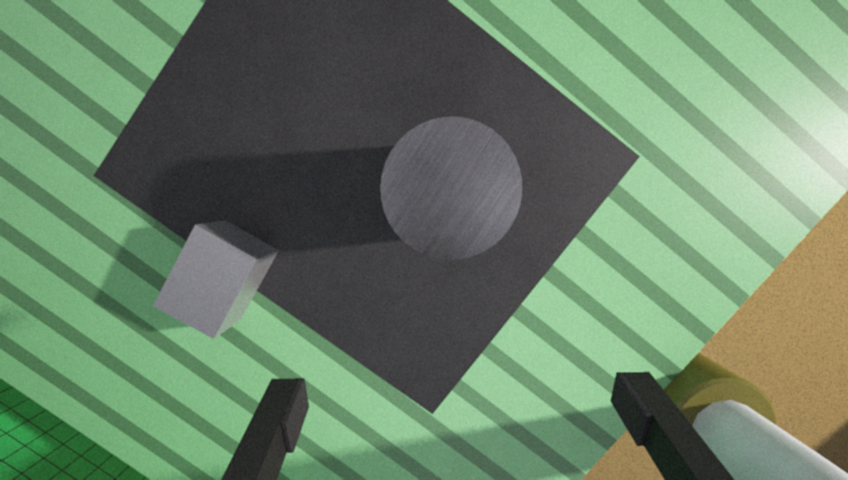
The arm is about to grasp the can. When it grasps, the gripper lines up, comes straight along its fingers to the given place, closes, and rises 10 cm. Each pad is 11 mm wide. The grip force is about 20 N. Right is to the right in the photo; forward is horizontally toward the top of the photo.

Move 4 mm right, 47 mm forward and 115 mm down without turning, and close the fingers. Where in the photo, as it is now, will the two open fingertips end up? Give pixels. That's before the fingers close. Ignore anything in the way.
[370, 209] and [526, 206]

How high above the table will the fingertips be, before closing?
93 mm

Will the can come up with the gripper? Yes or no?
Yes
